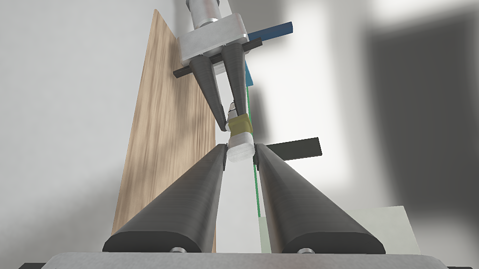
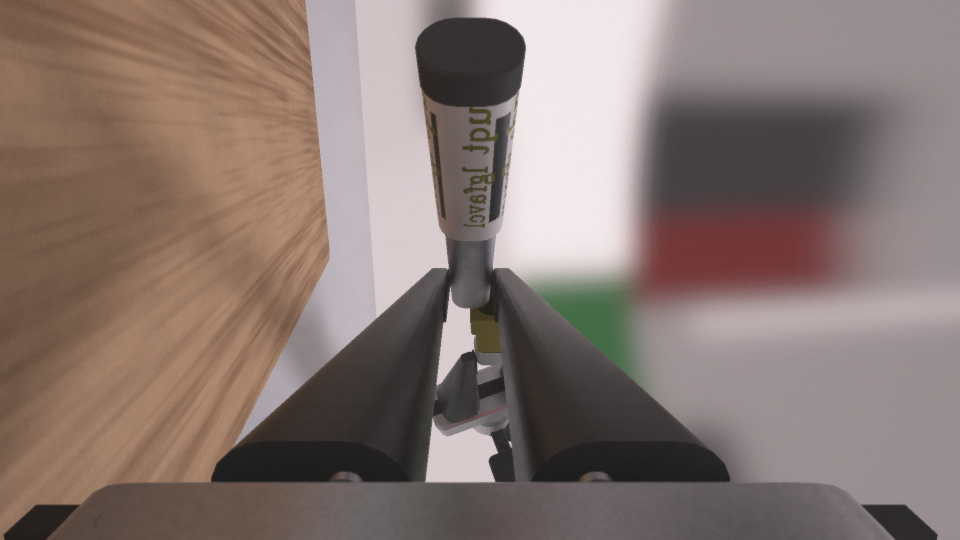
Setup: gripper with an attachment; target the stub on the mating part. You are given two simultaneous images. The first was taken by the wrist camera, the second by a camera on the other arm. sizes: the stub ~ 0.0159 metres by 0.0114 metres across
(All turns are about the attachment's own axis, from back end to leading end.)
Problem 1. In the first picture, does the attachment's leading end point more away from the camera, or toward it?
away
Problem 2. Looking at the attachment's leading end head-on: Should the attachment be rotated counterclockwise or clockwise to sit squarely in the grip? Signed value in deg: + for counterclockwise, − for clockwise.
20
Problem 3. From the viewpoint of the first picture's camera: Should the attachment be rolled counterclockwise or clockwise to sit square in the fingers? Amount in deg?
20 degrees clockwise
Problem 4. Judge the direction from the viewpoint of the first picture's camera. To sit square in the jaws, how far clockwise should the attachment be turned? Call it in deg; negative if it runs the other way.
20
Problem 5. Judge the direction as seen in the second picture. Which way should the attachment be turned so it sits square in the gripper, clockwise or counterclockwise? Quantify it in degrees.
20 degrees counterclockwise
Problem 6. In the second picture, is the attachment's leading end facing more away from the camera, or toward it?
toward
